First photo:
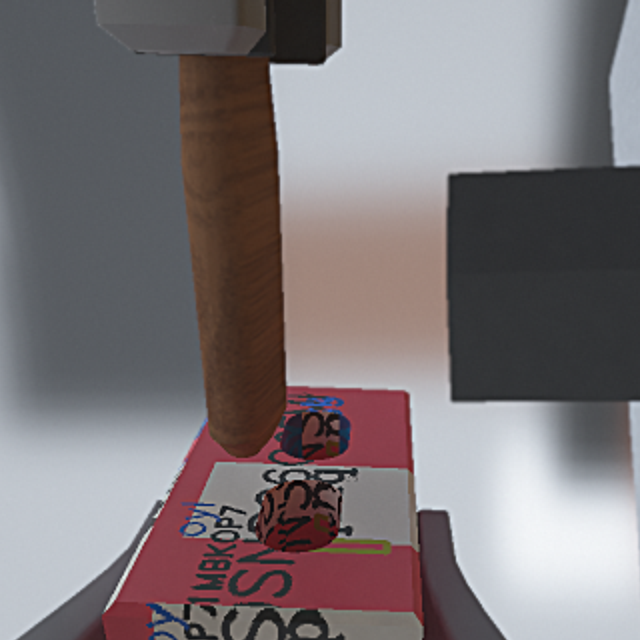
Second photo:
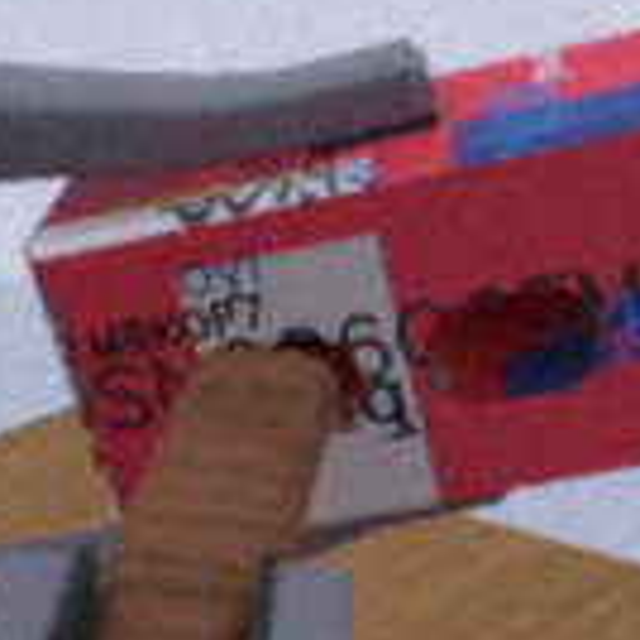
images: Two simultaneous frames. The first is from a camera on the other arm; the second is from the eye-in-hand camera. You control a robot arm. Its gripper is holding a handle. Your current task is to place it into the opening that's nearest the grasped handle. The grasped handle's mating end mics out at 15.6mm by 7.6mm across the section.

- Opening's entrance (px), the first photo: [300, 513]
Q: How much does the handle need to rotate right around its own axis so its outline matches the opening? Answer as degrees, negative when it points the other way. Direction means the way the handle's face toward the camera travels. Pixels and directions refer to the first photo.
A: 16.0
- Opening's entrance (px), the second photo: [276, 395]
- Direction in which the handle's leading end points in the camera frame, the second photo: [0.11, -0.50, 0.86]
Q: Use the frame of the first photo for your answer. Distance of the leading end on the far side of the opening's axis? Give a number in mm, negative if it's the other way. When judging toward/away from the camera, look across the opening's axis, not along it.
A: 3.3
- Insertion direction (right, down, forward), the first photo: [-0.04, 0.87, 0.50]
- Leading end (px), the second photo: [270, 370]
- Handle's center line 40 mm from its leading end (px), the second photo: [199, 564]
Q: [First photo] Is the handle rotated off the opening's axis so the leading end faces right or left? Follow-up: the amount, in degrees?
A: Right, 0.2 degrees
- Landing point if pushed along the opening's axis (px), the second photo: [279, 331]
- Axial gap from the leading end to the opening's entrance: 10.6 mm
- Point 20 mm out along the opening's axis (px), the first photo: [297, 390]
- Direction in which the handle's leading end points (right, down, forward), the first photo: [-0.04, 0.84, 0.55]
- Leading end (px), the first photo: [251, 442]
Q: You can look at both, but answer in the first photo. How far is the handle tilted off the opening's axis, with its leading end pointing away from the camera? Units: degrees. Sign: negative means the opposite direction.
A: 3.2
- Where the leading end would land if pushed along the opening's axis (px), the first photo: [255, 503]
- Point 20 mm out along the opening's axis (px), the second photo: [258, 475]
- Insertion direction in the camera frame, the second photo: [0.05, -0.48, 0.87]
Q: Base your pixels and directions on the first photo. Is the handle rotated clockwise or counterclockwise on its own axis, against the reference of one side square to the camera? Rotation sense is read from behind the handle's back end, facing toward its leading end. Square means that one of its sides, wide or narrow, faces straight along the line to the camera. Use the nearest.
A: Clockwise
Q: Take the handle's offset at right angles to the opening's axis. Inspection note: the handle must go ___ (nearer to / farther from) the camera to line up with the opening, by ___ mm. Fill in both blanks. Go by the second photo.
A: Farther from, 7.5 mm
